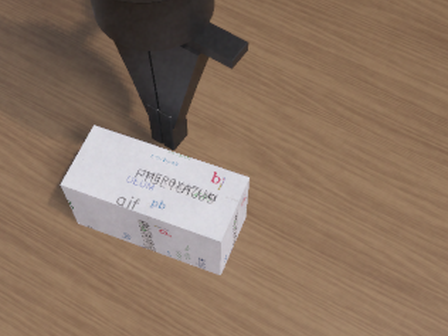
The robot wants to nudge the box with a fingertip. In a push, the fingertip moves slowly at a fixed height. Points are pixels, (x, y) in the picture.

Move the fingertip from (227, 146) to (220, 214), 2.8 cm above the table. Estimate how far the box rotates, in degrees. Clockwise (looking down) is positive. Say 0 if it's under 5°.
26
